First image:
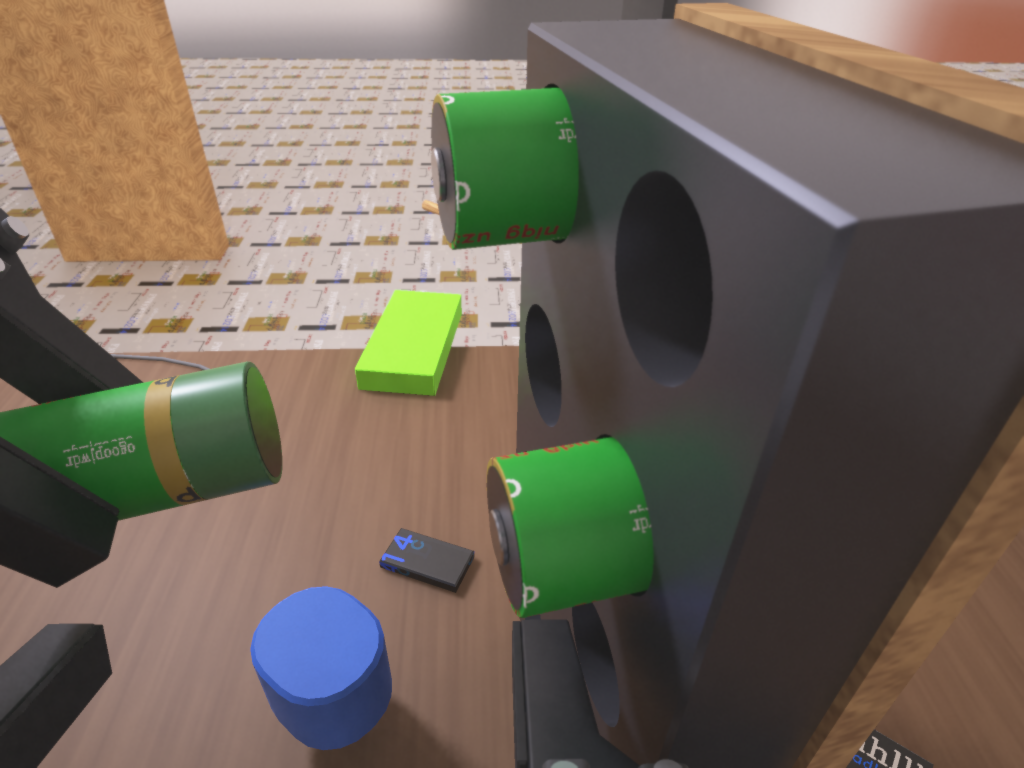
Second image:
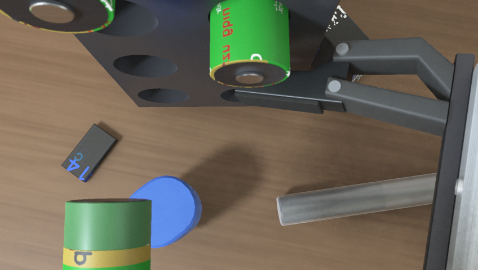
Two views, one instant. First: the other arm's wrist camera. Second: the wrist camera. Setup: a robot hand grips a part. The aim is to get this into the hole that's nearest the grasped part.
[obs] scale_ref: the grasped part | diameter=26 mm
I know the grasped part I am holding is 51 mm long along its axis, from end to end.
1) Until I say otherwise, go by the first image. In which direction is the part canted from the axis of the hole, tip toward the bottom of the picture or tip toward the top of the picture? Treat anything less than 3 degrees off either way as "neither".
Up
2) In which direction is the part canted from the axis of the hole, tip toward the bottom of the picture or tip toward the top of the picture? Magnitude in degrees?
Up, 4 degrees
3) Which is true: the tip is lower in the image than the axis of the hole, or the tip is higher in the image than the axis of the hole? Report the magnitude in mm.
Lower, 3 mm
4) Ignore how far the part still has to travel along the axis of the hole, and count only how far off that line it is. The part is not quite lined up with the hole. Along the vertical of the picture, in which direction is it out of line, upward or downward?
Downward
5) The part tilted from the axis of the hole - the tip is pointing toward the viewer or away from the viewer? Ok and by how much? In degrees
Toward, 3 degrees
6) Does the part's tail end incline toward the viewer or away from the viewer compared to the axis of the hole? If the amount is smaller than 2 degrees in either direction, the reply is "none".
Away
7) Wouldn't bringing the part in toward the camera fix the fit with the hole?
Yes
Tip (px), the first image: (265, 422)
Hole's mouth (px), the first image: (541, 365)
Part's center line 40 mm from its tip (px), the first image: (59, 467)
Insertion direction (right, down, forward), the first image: [0.97, -0.14, 0.21]
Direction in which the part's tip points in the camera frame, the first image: [0.96, -0.22, 0.15]
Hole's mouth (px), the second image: (116, 19)
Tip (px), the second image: (109, 199)
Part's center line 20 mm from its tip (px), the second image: (108, 264)
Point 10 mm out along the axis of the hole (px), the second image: (114, 47)
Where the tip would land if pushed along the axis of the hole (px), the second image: (119, 25)
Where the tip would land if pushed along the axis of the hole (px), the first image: (540, 381)
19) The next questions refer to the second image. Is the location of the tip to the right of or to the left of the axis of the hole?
Right
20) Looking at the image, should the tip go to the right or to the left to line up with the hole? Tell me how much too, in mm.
Left, 1 mm
